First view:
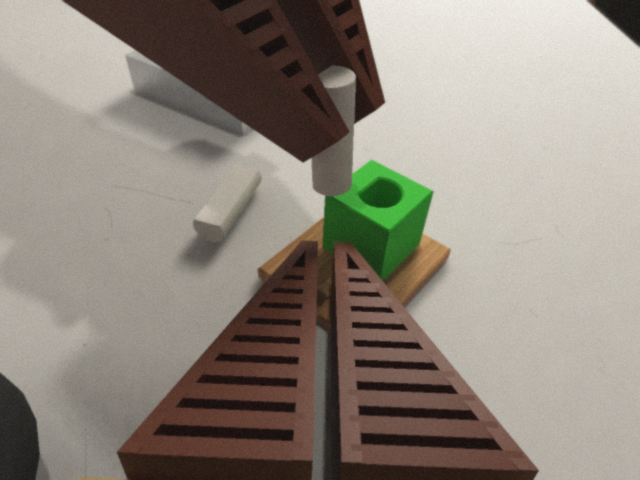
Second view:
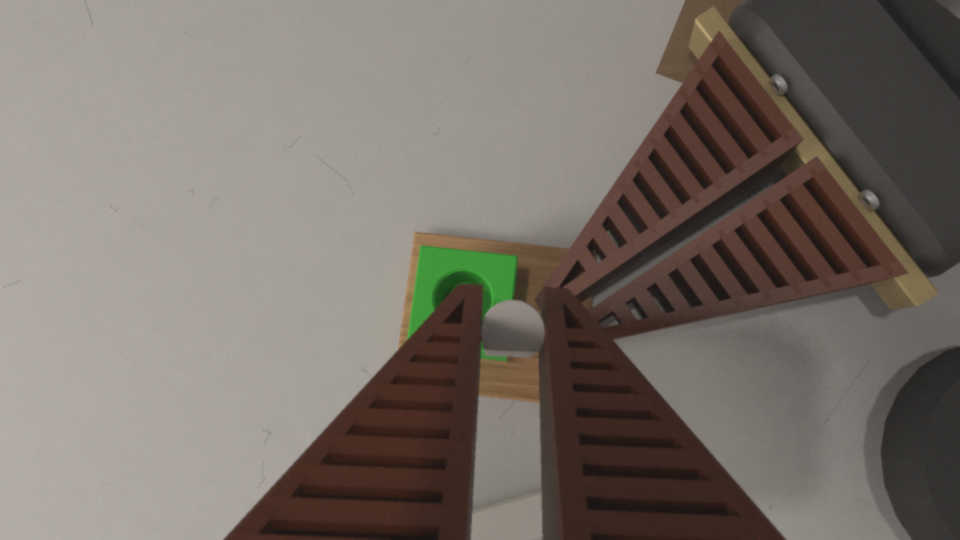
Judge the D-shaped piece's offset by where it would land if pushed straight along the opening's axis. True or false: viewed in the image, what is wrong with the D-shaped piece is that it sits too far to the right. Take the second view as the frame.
True

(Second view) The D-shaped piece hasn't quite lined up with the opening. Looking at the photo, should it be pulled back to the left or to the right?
It should be pulled back to the left.

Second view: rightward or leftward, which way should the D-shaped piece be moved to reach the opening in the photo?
leftward

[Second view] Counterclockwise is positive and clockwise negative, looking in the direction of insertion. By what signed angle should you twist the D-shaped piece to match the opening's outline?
-4°

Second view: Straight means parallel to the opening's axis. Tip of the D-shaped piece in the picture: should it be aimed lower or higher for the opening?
lower

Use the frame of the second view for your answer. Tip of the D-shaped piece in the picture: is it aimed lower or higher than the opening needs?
higher

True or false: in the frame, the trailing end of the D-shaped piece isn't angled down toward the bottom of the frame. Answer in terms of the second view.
False

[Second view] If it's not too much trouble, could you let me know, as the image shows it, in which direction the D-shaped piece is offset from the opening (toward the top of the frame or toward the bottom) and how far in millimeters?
Toward the bottom of the frame, 10.8 mm

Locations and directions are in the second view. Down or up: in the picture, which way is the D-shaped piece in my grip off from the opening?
down

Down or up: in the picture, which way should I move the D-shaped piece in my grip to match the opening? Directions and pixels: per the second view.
up
